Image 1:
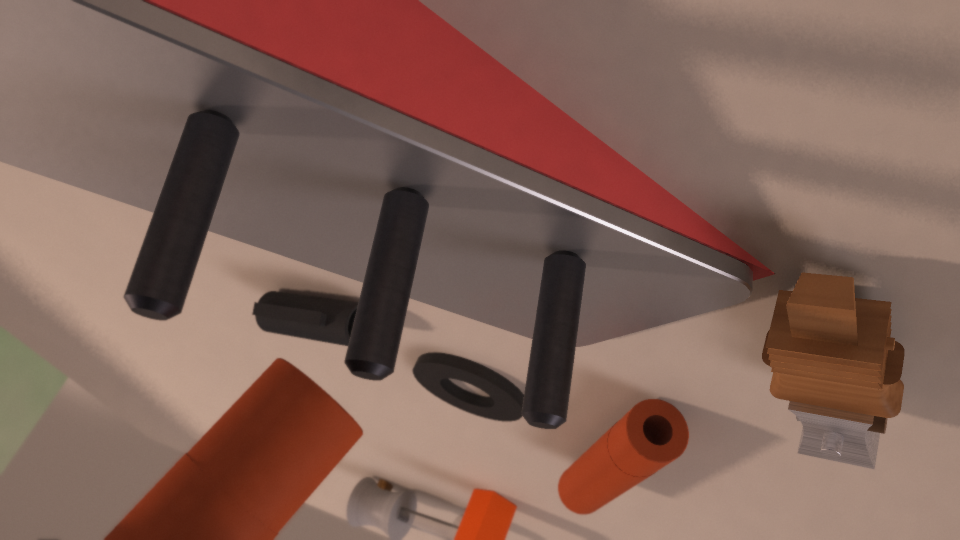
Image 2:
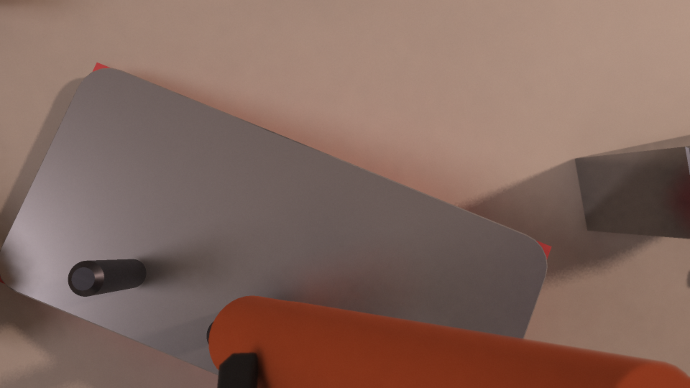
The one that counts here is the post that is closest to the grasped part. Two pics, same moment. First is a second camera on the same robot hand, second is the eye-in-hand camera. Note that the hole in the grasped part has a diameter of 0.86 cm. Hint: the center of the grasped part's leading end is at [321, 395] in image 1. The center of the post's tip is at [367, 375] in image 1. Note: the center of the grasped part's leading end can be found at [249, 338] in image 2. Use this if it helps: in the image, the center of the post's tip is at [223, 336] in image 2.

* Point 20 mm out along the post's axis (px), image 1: [338, 503]
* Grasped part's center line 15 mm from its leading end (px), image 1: [253, 470]
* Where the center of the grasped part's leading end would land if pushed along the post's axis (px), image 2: [252, 335]
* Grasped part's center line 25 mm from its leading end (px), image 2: [301, 356]
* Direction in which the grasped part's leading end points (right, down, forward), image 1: [0.62, -0.70, 0.35]
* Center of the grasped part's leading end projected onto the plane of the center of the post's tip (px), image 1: [327, 368]
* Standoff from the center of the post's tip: 4 mm
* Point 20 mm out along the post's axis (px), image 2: [204, 352]
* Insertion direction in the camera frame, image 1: [0.17, -0.91, 0.37]
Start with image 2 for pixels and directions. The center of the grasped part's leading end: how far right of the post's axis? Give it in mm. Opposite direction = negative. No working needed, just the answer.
6
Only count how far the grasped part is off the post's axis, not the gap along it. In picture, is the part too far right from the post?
Yes
